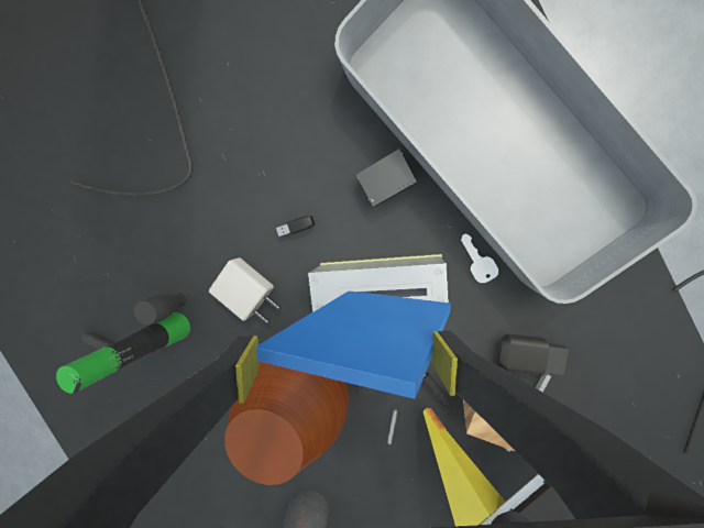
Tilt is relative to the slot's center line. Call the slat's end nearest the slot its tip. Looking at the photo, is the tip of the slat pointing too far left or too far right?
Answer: It's pointing too far right.
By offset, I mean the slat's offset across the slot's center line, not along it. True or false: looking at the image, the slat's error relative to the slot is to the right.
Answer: True
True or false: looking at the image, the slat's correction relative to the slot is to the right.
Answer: False
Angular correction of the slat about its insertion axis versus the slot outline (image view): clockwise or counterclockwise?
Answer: counterclockwise
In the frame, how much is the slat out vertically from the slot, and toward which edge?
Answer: 10 mm, toward the top edge
